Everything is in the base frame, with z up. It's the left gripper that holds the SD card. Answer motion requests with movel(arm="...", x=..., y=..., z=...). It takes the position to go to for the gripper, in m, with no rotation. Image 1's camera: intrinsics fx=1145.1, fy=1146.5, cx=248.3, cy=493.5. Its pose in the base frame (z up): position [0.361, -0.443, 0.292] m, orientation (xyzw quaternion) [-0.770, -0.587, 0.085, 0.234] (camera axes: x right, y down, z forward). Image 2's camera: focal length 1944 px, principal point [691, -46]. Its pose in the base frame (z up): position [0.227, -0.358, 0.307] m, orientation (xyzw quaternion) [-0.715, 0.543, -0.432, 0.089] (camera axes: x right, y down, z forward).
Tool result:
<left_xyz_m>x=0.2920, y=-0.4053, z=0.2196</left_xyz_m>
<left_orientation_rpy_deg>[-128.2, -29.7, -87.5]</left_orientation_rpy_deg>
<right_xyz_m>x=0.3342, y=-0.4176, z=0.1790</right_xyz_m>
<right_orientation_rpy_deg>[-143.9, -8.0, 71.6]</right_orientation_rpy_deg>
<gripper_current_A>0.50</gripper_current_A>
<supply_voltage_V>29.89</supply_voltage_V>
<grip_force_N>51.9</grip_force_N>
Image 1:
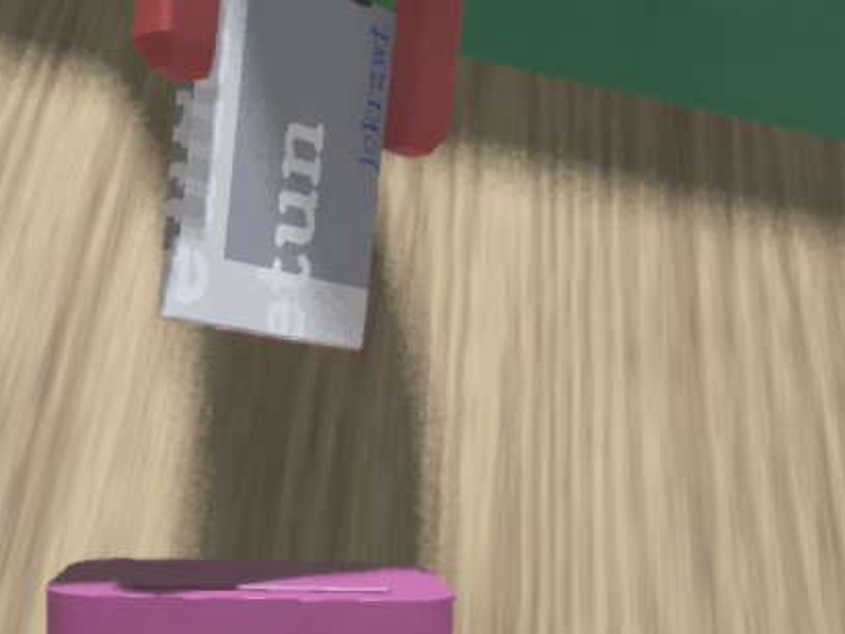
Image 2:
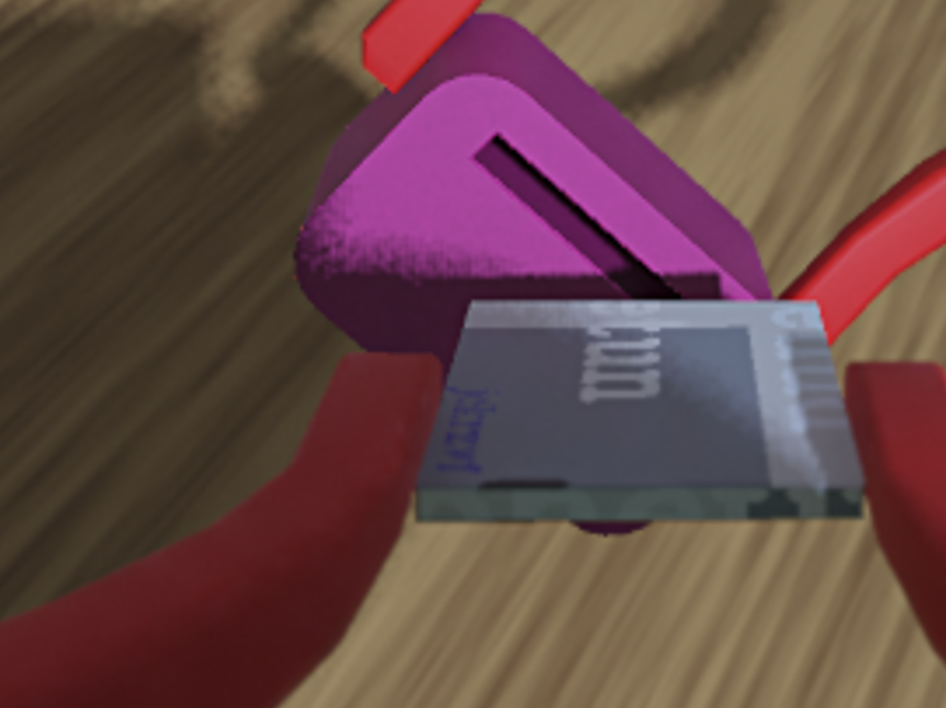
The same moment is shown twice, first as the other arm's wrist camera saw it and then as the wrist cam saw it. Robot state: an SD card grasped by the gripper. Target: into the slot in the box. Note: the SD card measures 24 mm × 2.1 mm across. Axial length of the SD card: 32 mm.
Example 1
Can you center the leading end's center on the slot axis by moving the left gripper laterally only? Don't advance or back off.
movel(arm="left", x=0.2901, y=-0.4044, z=0.2163)
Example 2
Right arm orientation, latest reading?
[-143.9, -8.0, 71.6]
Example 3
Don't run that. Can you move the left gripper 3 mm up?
movel(arm="left", x=0.2920, y=-0.4053, z=0.2226)
